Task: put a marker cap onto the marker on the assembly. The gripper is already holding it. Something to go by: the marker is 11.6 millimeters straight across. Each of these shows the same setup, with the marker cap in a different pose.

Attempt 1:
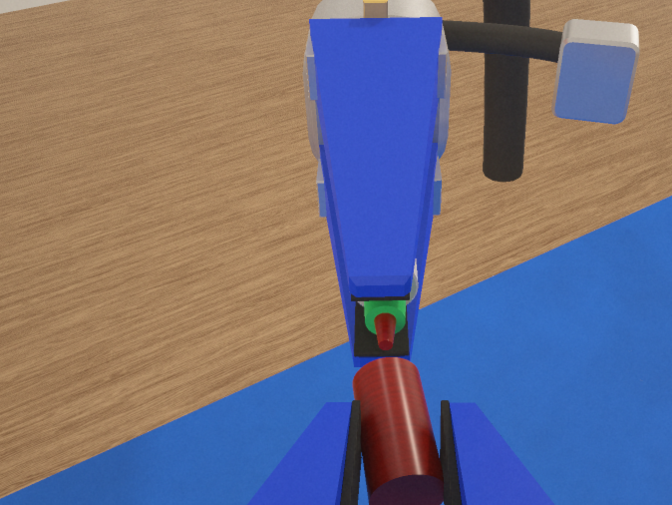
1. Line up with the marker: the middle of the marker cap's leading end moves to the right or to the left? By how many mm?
Right, 0.1 mm
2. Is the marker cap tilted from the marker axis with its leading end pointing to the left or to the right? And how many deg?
Left, 7.5°
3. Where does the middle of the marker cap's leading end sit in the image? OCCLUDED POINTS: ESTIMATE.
(385, 379)

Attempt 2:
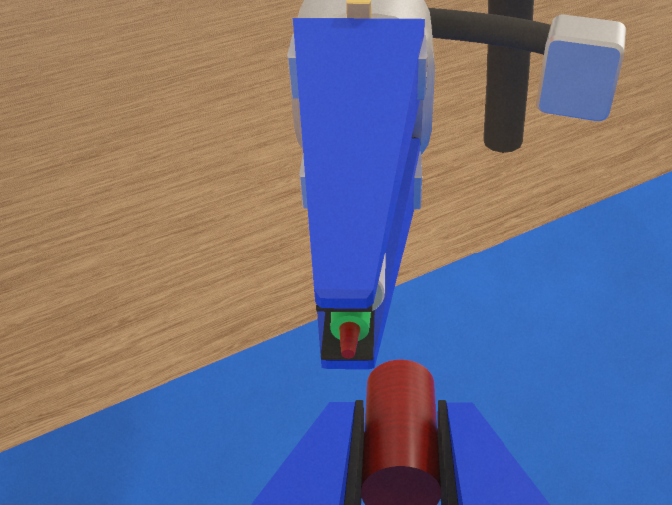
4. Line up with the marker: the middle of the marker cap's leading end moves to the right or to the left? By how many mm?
Left, 13.3 mm
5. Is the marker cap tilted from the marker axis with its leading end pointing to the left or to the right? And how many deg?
Right, 0.5°
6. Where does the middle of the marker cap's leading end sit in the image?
(400, 384)
